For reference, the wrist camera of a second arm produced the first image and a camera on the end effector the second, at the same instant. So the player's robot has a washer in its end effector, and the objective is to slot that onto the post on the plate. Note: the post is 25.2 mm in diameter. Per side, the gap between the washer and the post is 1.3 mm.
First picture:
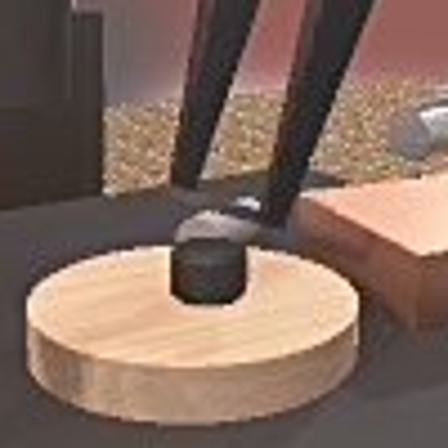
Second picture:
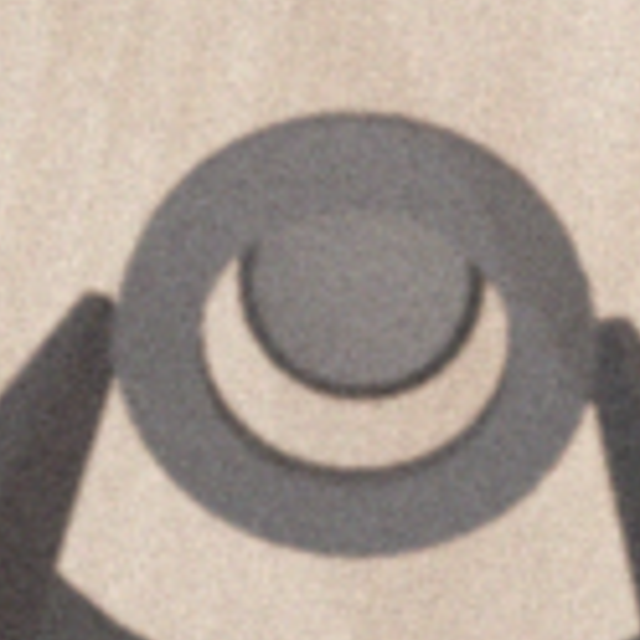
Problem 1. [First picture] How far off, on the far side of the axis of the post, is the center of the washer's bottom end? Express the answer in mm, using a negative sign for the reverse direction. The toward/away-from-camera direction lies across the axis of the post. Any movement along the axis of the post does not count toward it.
3.3
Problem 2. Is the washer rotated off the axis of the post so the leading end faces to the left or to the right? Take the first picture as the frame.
Left
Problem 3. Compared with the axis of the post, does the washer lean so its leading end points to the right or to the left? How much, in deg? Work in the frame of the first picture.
15° left
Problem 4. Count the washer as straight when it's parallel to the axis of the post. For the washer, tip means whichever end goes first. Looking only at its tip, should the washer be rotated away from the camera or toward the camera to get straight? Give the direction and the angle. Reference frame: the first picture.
Away from the camera, 15°
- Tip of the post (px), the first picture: [208, 246]
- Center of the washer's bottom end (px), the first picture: [221, 212]
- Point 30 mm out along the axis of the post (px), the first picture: [209, 155]
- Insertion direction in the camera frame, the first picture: [-0.03, 0.98, 0.21]
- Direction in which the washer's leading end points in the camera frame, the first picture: [-0.27, 0.96, -0.07]
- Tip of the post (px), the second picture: [360, 279]
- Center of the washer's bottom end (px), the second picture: [355, 336]
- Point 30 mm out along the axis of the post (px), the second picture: [346, 290]
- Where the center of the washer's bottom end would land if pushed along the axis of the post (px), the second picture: [359, 329]
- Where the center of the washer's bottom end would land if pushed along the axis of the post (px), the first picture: [220, 243]
